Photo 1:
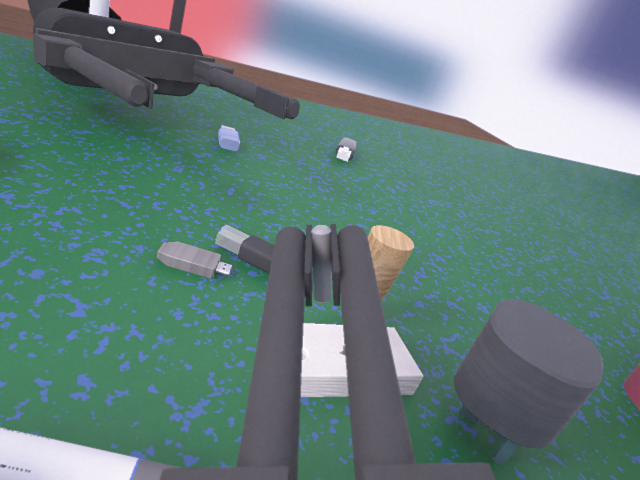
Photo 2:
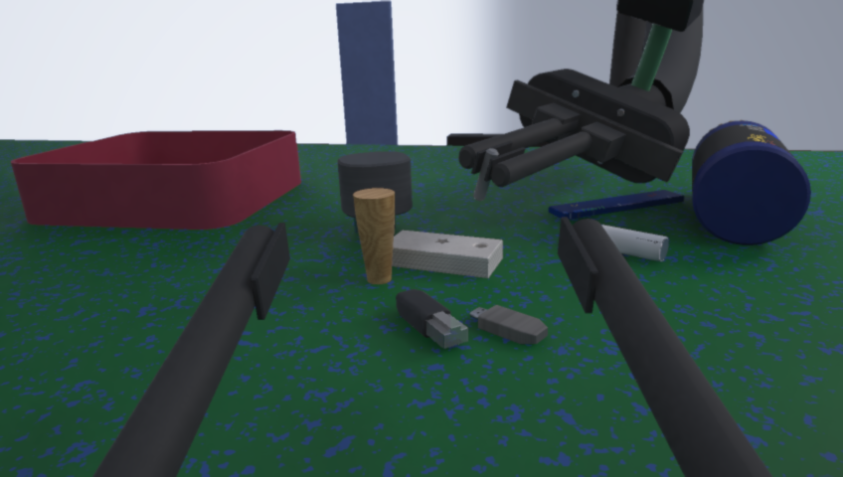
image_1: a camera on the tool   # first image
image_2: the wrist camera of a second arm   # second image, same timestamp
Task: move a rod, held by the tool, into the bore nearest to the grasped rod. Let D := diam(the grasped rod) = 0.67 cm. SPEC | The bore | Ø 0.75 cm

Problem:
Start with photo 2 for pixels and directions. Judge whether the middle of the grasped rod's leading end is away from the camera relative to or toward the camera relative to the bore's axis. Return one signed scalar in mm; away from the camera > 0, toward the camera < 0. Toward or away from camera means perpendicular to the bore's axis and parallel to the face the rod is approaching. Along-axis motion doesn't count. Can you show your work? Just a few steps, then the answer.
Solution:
Photo 2: tip at (478, 199), bore at (480, 245)
Photo 1: tip at (322, 299), bore at (298, 352)
Let g be the gap along the axis, d the offset away from photo 2's camera, and s the offset to the right in photo 2
s ≈ -1.2 mm
In photo 2 it looks 25.5 mm out along the axis: 0.94 g + 0.34 d = 25.5
In photo 1 it looks 1.3 mm across the axis (right is positive): 0.73 d - 0.69 s = 1.3
Solving: g = 26.9 mm, d = 0.6 mm
So: 0.6
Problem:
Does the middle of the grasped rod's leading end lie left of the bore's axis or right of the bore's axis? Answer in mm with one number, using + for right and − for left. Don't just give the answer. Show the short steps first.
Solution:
Tip at (478, 199), bore at (480, 245)
Gap along the axis ≈ 26.9 mm
Pushed straight in, it lands at (478, 244)
Its miss has a component of 2.2 px left
Scale that way ≈ 1.77 px/mm
Offset = 2.2 / 1.77 = 1.2 mm
So: -1.2
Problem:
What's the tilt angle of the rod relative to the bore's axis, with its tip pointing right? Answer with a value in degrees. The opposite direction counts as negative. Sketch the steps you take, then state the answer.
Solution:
Tip at (478, 199)
20 mm back along its center line: (488, 166)
If it were straight, that would be at (478, 163)
The difference has a component of 9.6 px right
At about 1.87 px/mm, that's 9.6 / 1.87 = 5.1 mm
Its back end leans asin(5.1 / 20) = 15° that way, so its tip points left
So: -15
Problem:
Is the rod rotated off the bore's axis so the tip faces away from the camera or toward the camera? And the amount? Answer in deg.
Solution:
away, 12°
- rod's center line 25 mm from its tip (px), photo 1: (321, 239)
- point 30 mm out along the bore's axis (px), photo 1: (321, 292)
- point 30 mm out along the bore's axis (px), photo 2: (480, 193)
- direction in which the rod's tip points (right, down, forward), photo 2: [-0.20, 0.82, 0.53]
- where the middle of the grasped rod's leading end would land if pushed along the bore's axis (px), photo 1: (301, 352)
